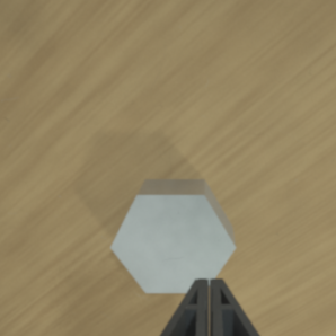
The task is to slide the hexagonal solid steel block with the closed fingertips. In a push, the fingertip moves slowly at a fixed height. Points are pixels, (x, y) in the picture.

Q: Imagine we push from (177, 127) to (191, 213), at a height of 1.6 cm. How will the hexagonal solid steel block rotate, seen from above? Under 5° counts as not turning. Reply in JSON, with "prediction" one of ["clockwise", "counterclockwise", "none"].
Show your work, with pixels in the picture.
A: In the picture, it goes mostly down.
The center of mass is at (175, 236).
The push's line passes right of the center of mass.
Pushing down, right of the center of mass, turns it clockwise.
Answer: {"prediction": "clockwise"}
